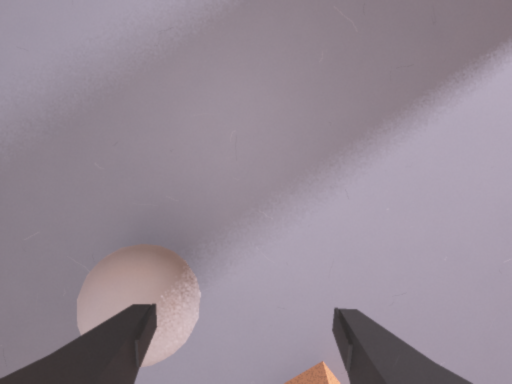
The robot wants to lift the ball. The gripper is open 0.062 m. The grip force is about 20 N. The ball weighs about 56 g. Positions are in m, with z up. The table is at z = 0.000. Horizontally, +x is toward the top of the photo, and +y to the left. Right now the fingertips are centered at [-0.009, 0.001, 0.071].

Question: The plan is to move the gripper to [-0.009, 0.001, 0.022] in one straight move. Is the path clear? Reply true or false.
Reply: false

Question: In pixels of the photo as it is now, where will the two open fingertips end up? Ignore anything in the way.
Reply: [183, 254] and [310, 257]
